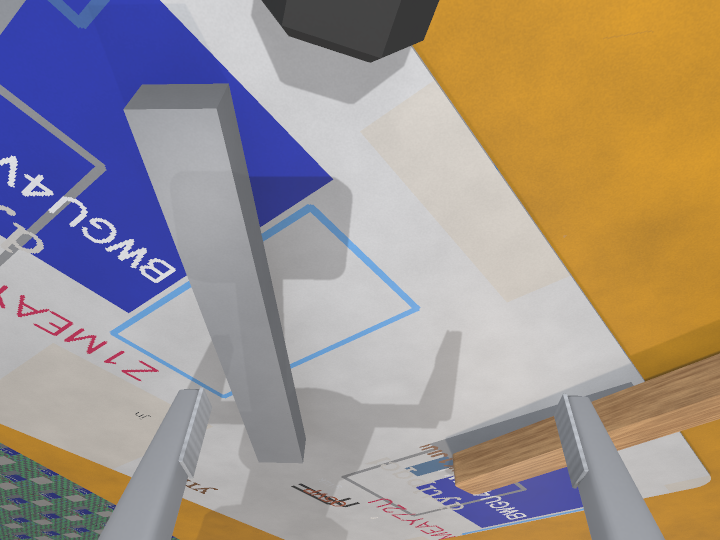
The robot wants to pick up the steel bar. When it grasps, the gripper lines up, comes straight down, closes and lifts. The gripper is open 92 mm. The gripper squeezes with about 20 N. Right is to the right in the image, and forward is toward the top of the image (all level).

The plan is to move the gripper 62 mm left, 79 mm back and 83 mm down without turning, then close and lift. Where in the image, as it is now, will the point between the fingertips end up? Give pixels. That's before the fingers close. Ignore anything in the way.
[251, 331]

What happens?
It's held firmly, and lifts cleanly.

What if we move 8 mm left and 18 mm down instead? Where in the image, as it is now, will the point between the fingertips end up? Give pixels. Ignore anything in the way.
[353, 344]

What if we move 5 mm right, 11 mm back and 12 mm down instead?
[395, 383]

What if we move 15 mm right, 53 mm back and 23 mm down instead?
[416, 422]

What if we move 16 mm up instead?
[380, 460]

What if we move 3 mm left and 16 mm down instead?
[371, 349]

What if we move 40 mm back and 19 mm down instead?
[377, 412]

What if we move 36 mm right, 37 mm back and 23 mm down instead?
[481, 401]

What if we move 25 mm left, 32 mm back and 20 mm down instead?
[303, 395]
